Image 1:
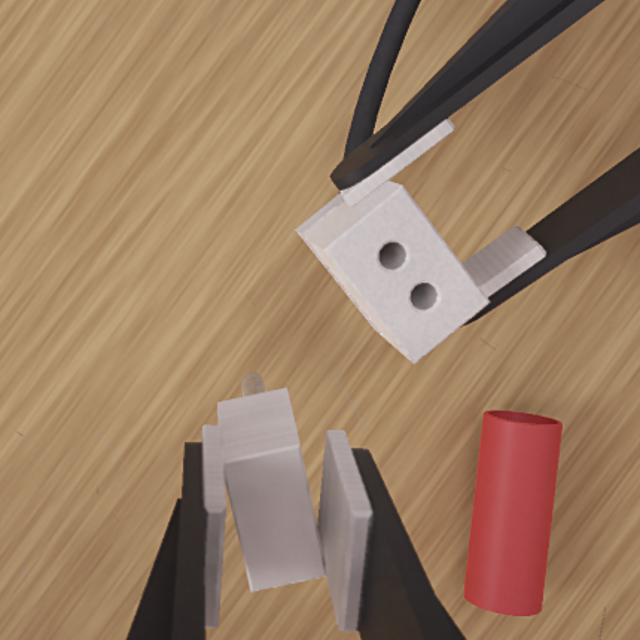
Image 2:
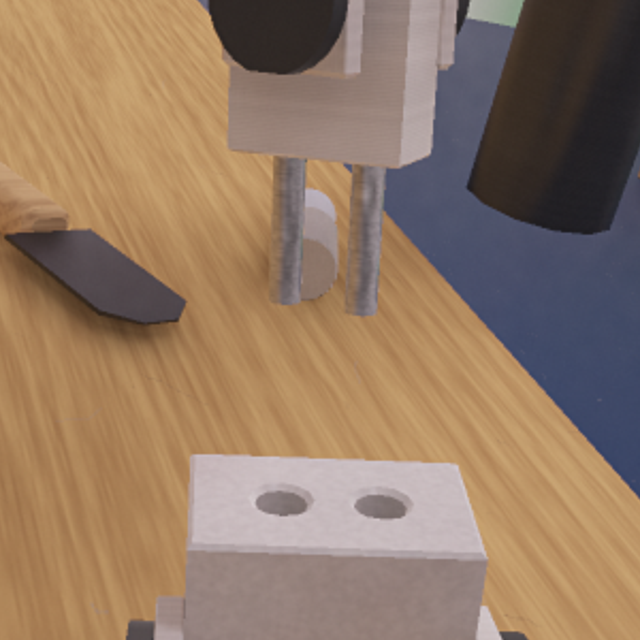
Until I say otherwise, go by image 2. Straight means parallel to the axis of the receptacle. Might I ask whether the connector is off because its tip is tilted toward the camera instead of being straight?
Yes
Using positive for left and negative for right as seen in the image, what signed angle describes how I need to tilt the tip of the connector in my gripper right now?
2°
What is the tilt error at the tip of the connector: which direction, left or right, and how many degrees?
Right, 2°
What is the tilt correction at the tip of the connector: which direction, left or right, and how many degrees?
Left, 2°
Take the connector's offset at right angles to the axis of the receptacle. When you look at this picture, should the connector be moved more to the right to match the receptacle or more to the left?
right
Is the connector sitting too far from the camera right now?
Yes
